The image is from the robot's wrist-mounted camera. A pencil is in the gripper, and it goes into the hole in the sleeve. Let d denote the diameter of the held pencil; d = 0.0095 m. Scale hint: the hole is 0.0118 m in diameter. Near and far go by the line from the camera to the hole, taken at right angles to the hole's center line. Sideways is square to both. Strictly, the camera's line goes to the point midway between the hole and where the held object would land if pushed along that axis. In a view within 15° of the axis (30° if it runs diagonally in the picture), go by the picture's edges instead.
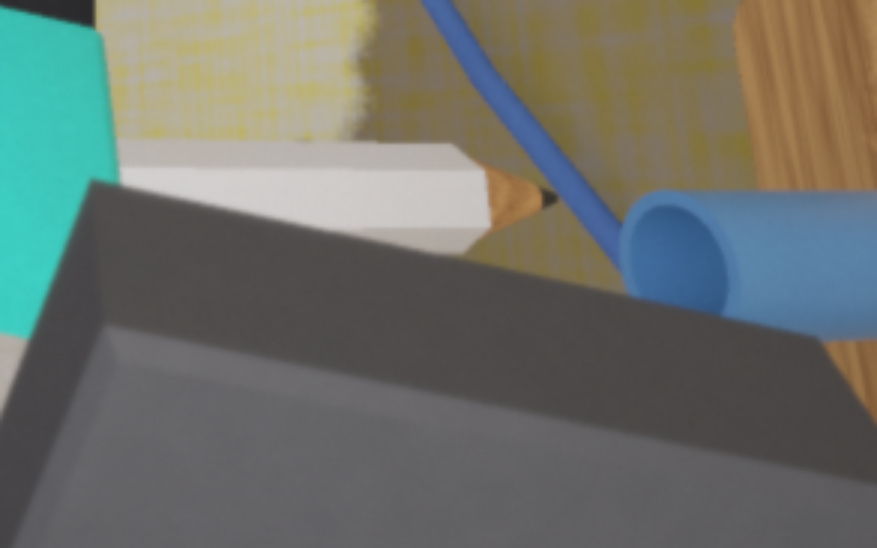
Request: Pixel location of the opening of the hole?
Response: (677, 268)
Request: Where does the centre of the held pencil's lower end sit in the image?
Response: (554, 198)
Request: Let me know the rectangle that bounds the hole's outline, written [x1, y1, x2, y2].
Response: [629, 204, 728, 333]
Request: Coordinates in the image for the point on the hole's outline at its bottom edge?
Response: (688, 333)
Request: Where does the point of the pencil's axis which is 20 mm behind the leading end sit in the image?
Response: (383, 198)
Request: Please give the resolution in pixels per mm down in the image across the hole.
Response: 11.1
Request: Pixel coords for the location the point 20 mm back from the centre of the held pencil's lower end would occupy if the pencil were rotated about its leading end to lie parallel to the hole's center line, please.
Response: (383, 198)
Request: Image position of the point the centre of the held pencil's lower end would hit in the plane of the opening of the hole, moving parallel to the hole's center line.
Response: (670, 198)
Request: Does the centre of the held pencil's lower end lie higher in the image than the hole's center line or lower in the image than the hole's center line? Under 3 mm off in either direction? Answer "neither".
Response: higher
